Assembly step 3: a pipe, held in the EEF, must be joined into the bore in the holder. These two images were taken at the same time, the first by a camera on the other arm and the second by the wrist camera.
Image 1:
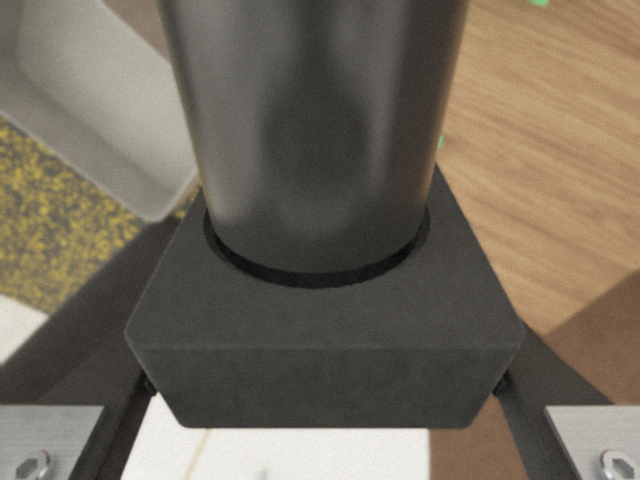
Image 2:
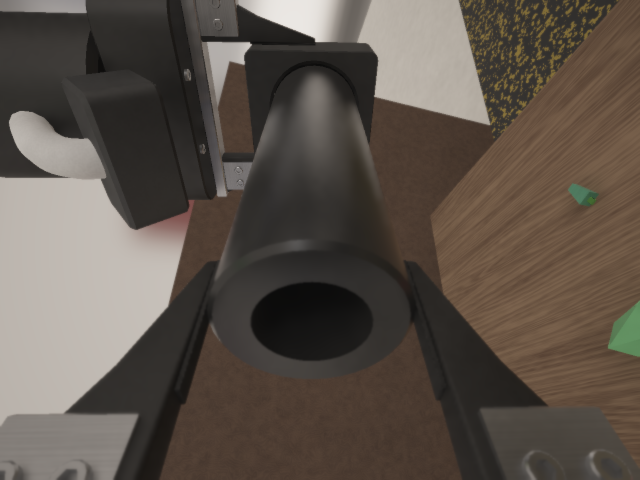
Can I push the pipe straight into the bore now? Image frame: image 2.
Yes. It's lined up and straight, so push it straight in.
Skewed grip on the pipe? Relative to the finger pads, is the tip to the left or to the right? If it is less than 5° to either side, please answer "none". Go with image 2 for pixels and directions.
none
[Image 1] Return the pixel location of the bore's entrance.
[317, 207]
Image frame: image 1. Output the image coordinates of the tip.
[317, 199]
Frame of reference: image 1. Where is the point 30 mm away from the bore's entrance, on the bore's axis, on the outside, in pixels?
[314, 28]
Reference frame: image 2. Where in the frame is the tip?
[314, 111]
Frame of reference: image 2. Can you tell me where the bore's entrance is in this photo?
[314, 110]
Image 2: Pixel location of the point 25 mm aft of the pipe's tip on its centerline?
[314, 130]
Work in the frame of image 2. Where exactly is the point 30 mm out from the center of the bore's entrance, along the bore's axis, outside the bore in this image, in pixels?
[314, 133]
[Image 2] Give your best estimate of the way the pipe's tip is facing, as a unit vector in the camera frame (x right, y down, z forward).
[-0.02, -0.62, 0.78]
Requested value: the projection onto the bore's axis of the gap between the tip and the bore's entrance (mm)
1.8 mm
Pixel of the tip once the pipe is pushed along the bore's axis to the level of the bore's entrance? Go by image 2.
[314, 110]
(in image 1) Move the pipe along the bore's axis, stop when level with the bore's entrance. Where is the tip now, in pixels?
[317, 207]
